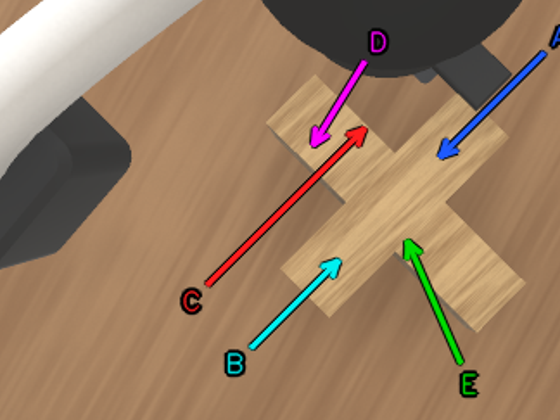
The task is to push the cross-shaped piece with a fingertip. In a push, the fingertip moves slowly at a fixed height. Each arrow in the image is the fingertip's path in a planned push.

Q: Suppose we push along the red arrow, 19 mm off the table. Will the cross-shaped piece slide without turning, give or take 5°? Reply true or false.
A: false
